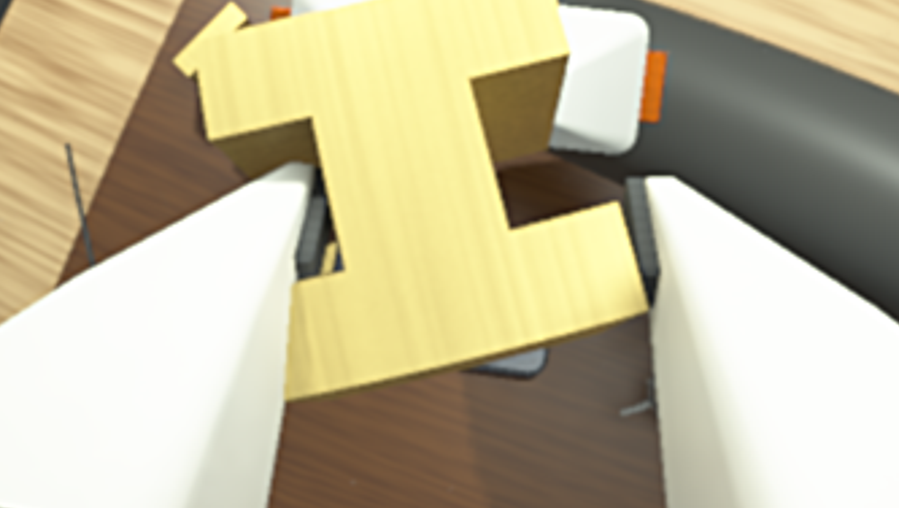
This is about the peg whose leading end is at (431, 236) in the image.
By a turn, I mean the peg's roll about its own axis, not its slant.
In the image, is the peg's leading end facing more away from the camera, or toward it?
away
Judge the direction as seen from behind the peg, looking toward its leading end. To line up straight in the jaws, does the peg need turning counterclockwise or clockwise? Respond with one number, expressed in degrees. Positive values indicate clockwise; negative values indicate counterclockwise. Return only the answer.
17
